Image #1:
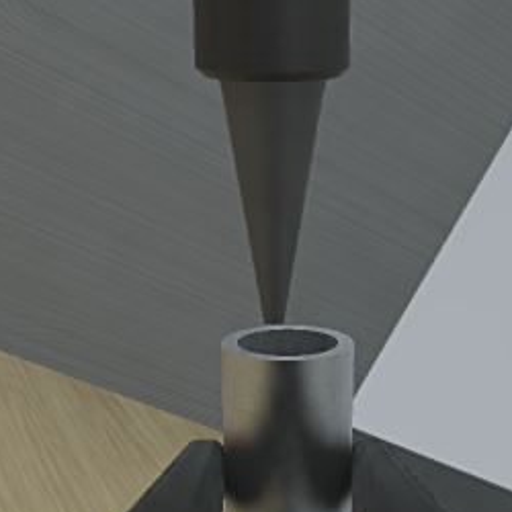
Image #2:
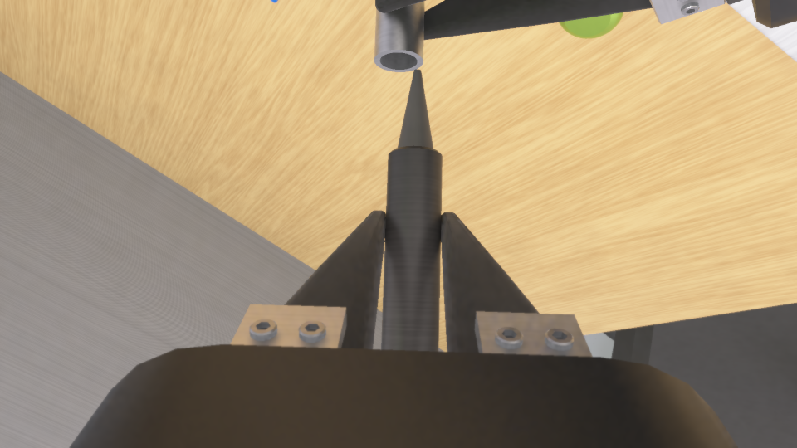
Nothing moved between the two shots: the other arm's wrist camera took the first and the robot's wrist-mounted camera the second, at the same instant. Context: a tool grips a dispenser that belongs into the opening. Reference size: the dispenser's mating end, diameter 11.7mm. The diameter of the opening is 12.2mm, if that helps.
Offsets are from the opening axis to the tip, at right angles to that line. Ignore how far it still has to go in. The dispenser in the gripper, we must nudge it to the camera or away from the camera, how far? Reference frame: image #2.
Away from the camera, 2 mm.

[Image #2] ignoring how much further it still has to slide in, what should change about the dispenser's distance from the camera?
make it farther

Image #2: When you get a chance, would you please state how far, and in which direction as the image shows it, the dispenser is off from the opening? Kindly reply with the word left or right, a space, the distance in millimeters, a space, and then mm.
right 6 mm

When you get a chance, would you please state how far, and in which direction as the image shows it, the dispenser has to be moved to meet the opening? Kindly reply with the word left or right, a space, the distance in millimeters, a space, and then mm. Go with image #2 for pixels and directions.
left 6 mm

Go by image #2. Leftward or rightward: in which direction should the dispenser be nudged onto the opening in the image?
Leftward
